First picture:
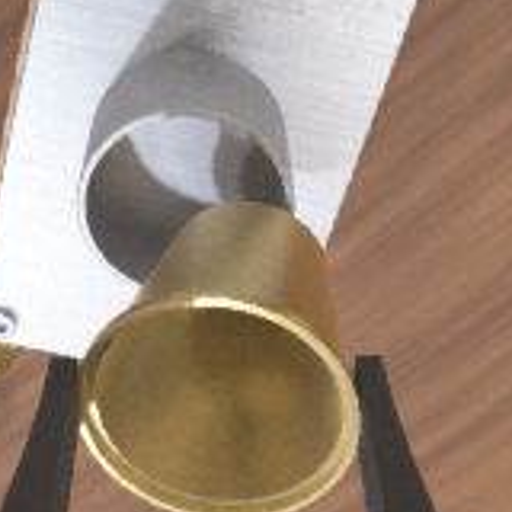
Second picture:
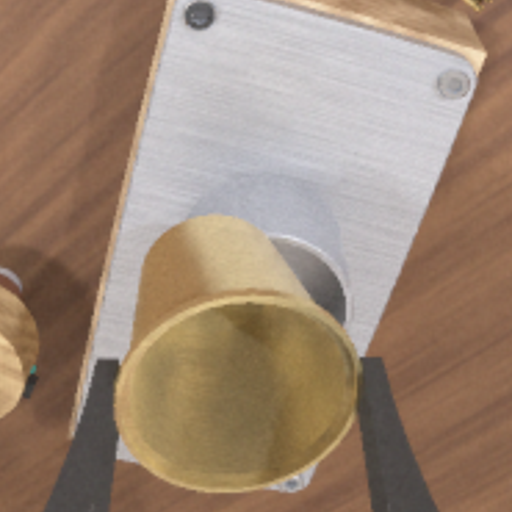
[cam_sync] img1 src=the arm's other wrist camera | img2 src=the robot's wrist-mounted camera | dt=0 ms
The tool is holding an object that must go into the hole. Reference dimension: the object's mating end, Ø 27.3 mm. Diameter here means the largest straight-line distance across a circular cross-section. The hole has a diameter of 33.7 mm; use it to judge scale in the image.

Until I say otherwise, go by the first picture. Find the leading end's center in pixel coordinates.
[248, 272]
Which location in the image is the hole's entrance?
[185, 209]
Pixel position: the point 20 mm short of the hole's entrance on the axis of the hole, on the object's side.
[182, 274]
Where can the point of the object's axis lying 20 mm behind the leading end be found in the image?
[232, 341]
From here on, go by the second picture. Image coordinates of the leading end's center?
[210, 277]
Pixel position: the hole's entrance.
[263, 312]
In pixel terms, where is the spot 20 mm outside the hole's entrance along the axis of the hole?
[266, 373]
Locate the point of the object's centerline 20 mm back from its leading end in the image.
[224, 335]
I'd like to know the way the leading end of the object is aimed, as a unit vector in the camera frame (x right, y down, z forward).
[-0.16, -0.58, 0.80]
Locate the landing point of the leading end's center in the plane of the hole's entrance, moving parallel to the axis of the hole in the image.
[210, 268]
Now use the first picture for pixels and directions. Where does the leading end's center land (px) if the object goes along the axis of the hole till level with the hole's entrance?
[247, 263]
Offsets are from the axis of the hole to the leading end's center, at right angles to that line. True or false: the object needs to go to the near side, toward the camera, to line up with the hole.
True
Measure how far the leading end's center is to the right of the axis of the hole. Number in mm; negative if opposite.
10.4
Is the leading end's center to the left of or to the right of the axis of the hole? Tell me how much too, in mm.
10.4 mm right
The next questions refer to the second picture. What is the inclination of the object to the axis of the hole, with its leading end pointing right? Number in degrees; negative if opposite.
-8.4
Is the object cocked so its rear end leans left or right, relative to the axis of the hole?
Right
